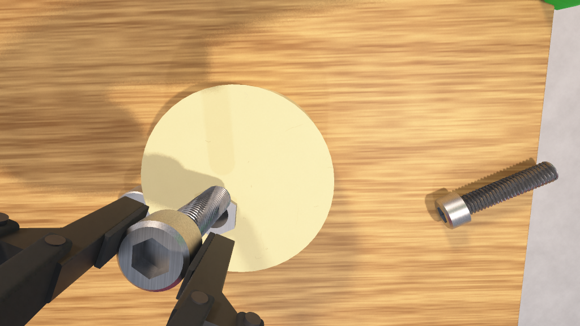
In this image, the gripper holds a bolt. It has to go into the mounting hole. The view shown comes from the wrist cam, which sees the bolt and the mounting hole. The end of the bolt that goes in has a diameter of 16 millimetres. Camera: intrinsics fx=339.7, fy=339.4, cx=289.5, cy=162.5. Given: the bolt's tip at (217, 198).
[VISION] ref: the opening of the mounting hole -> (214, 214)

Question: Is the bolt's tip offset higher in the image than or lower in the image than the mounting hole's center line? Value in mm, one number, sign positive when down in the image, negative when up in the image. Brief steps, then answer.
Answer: Tip at (217, 198), mounting hole at (214, 214)
Gap along the axis ≈ 14.4 mm
Pushed straight in, it lands at (222, 191)
Its miss has a component of 23.3 px up in the image
Scale that way ≈ 1.55 px/mm
Offset = 23.3 / 1.55 = 15.0 mm
Answer: -15.0

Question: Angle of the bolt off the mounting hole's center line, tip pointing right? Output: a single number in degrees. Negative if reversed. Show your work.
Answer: Tip at (217, 198)
50 mm back along its center line: (186, 226)
If it were straight, that would be at (191, 234)
The difference has a component of 4.0 px left
At about 2.34 px/mm, that's 4.0 / 2.34 = 1.7 mm
Its rear end leans asin(1.7 / 50) = 2° that way, so its tip points right
Answer: 2

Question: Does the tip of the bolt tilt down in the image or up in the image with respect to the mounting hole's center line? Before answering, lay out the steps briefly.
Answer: Tip at (217, 198)
50 mm back along its center line: (186, 226)
If it were straight, that would be at (191, 234)
The difference has a component of 8.3 px up in the image
At about 2.21 px/mm, that's 8.3 / 2.21 = 3.8 mm
Its rear end leans asin(3.8 / 50) = 4° that way, so its tip points down in the image
Answer: down

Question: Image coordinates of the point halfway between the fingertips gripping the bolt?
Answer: (175, 232)

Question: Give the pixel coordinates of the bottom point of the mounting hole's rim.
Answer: (214, 228)

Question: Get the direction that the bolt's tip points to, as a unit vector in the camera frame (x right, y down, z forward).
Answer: [0.05, -0.13, 0.99]
